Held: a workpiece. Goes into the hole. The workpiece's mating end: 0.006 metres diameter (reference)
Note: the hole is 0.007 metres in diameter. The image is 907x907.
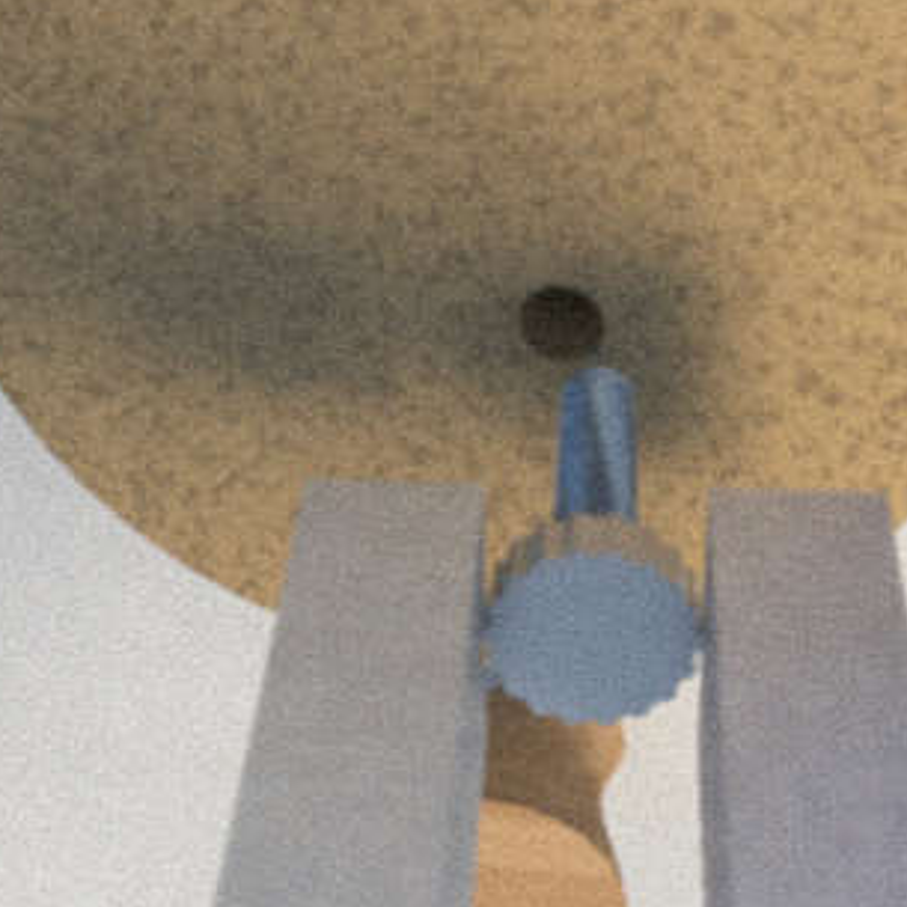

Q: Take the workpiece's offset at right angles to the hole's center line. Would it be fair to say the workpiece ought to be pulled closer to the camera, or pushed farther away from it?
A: pulled

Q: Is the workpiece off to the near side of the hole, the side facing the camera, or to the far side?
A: far

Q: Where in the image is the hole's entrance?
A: [558, 332]

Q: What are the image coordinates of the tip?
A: [597, 398]

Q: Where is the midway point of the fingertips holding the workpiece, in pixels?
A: [593, 601]

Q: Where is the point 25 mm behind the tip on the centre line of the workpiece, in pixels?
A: [593, 615]

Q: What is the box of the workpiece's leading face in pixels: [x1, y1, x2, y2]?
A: [559, 366, 635, 429]

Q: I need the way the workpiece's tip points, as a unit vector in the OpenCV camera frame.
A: [0.02, -0.40, 0.92]

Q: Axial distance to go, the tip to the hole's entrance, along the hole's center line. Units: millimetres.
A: 4.0 mm

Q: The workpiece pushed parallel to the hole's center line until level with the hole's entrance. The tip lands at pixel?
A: [606, 369]

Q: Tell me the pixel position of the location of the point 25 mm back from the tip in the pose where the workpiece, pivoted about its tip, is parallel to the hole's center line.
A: [530, 609]

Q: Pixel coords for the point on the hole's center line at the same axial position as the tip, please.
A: [547, 360]

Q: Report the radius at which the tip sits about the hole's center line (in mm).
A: 4.9 mm
